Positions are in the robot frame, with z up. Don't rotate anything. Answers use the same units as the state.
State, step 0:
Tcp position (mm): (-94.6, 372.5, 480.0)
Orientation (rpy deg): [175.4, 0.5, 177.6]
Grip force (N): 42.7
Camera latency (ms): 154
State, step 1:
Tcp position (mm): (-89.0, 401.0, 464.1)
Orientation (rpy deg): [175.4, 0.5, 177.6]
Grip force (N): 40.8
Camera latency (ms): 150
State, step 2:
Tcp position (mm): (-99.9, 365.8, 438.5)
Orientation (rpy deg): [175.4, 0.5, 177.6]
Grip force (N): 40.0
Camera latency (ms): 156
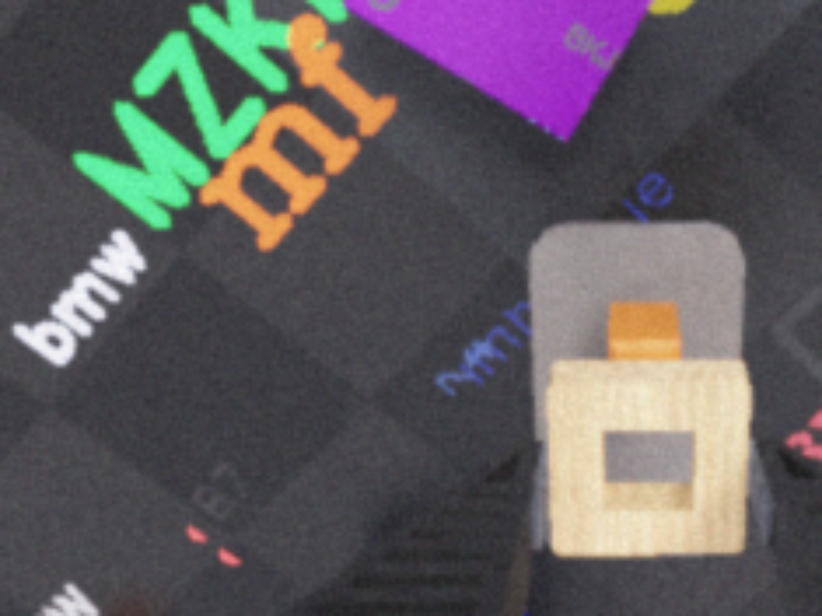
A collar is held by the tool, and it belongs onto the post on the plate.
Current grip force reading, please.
40.0 N
